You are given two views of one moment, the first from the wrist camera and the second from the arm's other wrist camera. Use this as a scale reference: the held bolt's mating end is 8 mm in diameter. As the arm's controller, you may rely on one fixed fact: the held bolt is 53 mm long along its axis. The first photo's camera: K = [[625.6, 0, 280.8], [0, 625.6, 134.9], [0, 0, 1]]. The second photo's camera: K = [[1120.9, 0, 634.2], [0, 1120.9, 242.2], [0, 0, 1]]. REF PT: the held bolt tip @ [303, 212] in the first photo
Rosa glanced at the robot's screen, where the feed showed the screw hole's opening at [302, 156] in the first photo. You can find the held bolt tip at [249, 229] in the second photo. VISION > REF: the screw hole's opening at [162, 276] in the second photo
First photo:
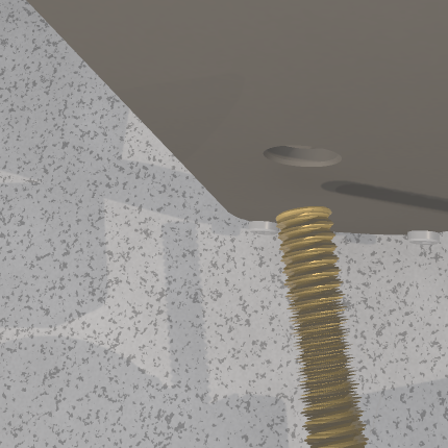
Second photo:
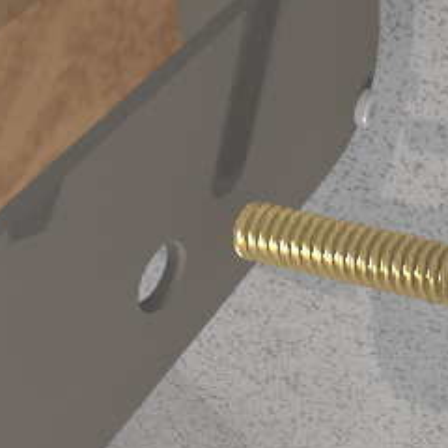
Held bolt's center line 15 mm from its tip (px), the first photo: [319, 325]
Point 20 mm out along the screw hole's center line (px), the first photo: [290, 328]
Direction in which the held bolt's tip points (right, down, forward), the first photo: [-0.13, -0.93, 0.33]
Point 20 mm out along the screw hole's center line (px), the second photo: [310, 332]
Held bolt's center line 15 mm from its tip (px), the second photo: [350, 252]
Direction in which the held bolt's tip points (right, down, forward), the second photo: [-0.95, -0.20, 0.25]
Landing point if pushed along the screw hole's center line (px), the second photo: [217, 217]
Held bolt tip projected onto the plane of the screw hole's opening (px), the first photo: [305, 179]
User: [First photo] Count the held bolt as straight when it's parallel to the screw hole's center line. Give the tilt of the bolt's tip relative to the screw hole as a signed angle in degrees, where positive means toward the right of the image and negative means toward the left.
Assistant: -12°
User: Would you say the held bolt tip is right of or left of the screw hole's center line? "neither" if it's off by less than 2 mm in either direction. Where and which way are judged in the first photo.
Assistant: neither
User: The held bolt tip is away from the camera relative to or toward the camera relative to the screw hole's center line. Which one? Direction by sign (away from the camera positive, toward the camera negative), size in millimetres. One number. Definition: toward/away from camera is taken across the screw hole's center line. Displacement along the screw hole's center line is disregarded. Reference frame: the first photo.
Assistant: +12
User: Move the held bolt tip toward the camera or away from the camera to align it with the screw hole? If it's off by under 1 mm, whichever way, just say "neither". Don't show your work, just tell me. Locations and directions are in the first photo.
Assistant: Toward
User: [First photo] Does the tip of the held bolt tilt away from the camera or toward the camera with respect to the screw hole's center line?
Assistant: Away
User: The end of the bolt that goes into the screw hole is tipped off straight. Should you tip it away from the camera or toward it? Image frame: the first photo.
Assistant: toward
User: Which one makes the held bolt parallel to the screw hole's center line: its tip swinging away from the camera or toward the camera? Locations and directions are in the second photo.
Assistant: Toward
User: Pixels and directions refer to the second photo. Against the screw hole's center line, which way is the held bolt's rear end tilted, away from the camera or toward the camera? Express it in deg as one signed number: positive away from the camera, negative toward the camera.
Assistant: -10
